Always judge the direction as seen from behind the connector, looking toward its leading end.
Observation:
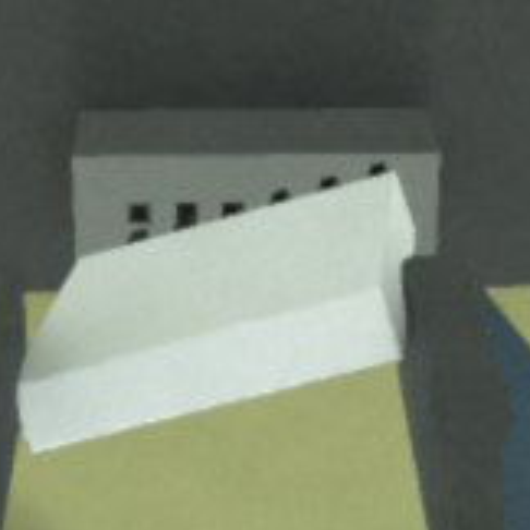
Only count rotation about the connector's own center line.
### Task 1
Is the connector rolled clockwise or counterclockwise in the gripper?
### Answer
counterclockwise
